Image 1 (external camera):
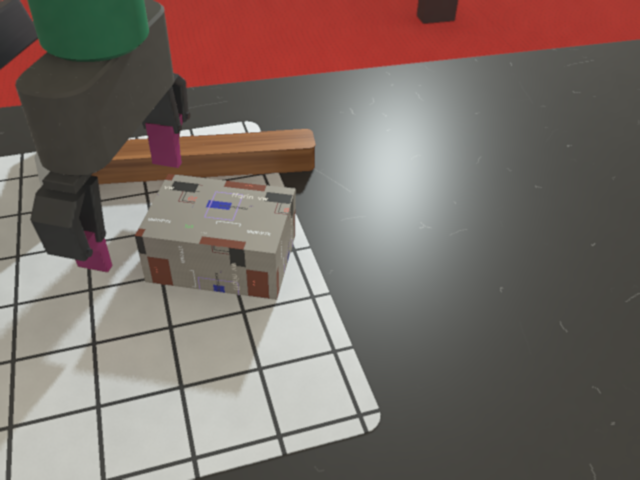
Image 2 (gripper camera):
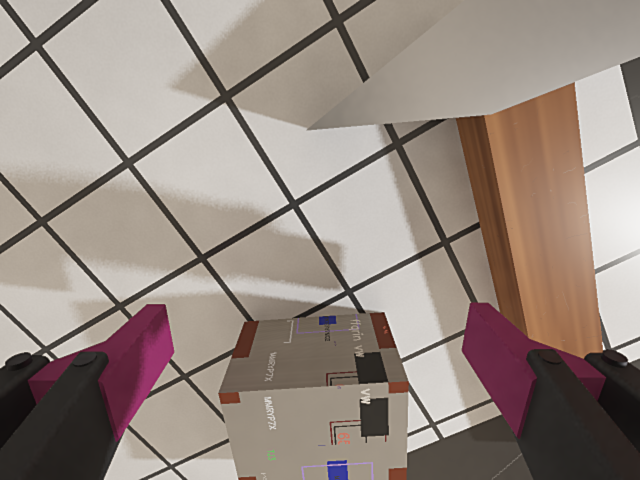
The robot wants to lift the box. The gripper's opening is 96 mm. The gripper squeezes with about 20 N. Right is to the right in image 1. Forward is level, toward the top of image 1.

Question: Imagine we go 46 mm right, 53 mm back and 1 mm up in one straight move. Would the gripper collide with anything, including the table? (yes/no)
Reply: yes
